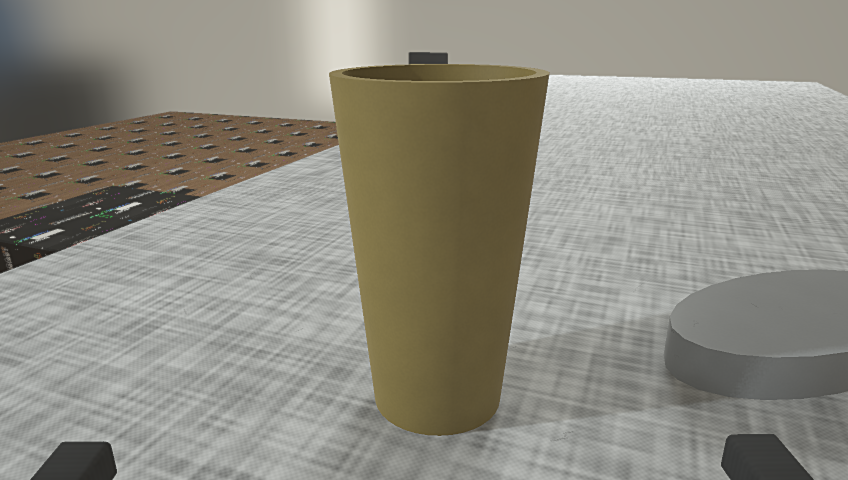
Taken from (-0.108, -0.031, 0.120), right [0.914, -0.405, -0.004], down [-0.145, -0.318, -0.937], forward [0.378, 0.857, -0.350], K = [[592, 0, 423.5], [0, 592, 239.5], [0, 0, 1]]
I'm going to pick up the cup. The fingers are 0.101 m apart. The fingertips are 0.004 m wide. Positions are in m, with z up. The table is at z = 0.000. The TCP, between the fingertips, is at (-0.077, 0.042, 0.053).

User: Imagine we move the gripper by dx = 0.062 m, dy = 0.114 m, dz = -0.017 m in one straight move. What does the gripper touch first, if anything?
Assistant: Nothing
